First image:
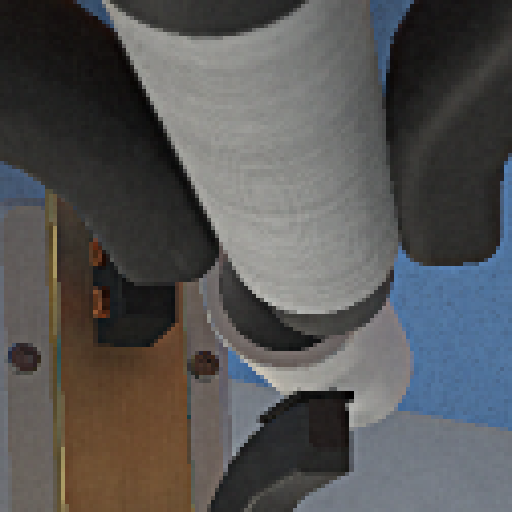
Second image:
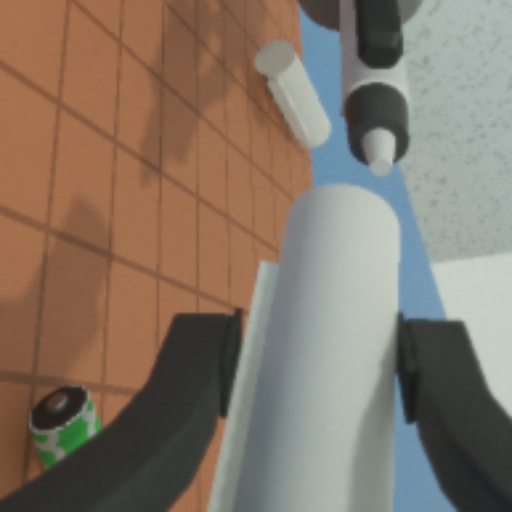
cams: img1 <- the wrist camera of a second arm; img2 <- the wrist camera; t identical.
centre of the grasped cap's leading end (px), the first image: [286, 285]
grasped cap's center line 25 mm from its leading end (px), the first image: [319, 327]
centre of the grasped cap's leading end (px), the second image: [342, 225]
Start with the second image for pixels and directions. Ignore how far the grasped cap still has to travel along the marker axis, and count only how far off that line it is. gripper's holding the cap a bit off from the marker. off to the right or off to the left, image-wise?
to the left
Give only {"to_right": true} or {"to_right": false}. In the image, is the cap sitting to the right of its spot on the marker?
{"to_right": false}
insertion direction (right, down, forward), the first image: [0.00, -0.13, -0.99]
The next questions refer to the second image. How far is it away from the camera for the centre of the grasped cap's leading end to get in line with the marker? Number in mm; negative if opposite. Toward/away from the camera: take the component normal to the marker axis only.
6.5
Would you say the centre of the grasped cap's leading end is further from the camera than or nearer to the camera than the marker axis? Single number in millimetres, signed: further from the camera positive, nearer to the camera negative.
-6.5
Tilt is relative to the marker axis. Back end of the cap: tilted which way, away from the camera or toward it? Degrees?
Away from the camera, 2°
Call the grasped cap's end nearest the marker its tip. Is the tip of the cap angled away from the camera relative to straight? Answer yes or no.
no
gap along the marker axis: 20.5 mm
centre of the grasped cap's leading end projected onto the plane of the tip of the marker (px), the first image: [259, 218]
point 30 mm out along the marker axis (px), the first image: [358, 373]
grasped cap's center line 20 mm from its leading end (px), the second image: [329, 343]
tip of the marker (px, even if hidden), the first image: [333, 293]
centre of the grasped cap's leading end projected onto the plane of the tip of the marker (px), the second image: [341, 138]
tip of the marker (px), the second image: [380, 167]
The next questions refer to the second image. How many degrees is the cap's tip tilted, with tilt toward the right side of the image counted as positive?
5°
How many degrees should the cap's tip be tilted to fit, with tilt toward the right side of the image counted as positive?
-5°
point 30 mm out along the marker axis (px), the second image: [392, 308]
